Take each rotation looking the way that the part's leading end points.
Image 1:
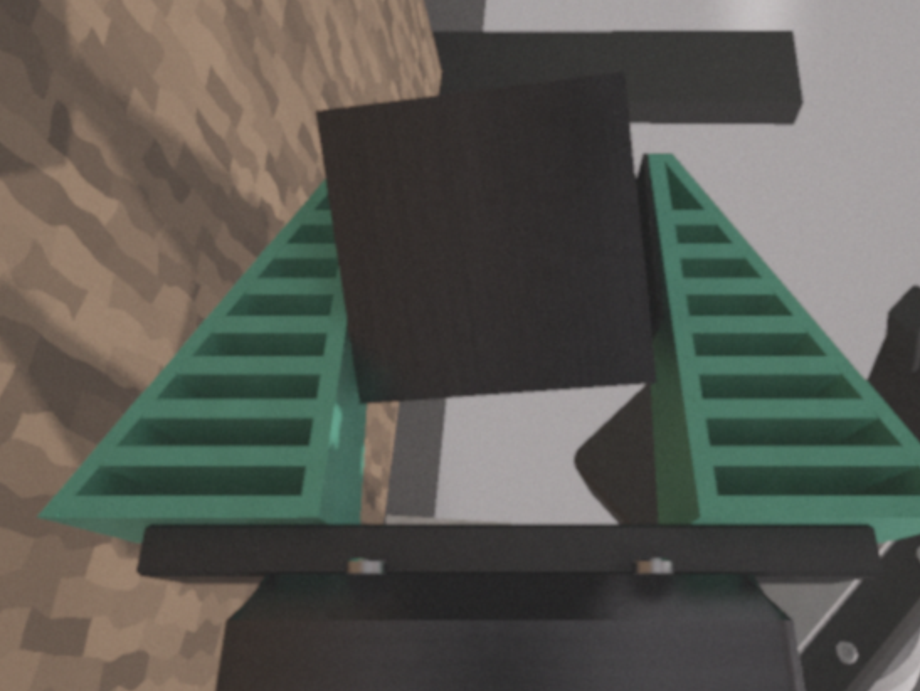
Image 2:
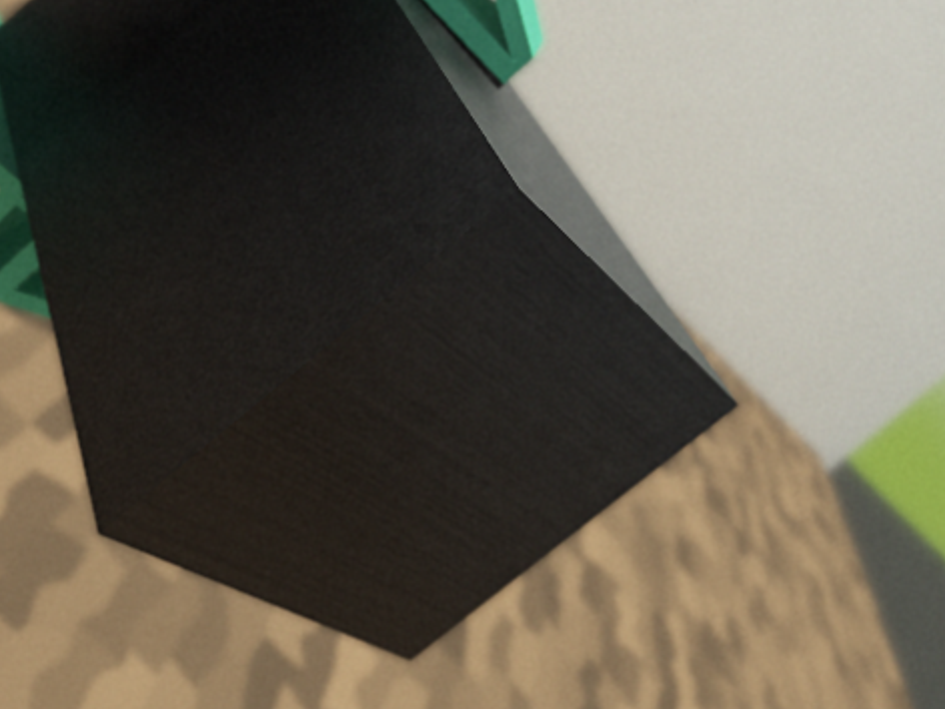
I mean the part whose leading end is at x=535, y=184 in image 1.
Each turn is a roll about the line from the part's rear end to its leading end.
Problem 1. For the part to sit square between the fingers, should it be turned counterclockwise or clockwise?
clockwise
